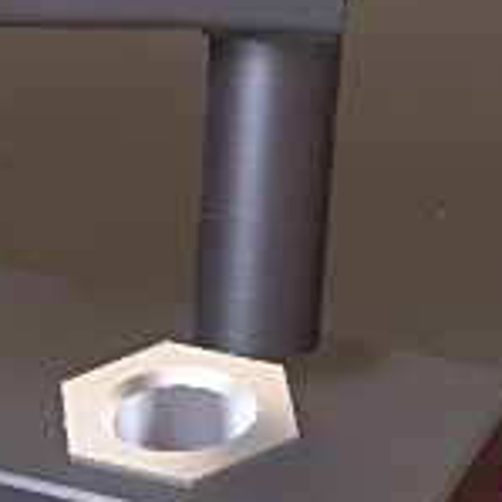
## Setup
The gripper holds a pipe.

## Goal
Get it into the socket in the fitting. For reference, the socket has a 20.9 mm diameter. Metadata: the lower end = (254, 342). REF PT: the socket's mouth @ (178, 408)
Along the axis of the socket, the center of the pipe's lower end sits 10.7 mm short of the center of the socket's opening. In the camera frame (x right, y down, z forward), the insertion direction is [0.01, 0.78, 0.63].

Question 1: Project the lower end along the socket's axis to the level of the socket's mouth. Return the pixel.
(256, 400)

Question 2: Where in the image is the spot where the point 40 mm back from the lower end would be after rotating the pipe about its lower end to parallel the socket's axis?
(249, 108)

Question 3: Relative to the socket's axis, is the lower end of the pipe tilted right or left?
Left

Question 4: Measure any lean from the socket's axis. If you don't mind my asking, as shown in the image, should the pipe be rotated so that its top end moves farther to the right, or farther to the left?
Its top end should move 6° farther to the left.

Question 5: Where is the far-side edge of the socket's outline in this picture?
(178, 374)

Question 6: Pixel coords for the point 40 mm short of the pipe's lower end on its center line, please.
(273, 82)

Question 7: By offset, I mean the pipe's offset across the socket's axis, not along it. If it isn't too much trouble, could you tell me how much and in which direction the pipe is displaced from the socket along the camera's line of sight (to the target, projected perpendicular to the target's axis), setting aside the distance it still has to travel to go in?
1.9 mm away from the camera

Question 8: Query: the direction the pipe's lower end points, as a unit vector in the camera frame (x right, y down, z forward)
[-0.07, 0.94, 0.34]

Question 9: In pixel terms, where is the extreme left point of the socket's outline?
(112, 410)

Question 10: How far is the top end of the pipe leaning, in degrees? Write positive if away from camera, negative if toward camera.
+19°

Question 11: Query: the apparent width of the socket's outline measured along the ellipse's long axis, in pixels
131 px

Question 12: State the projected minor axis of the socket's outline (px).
71 px
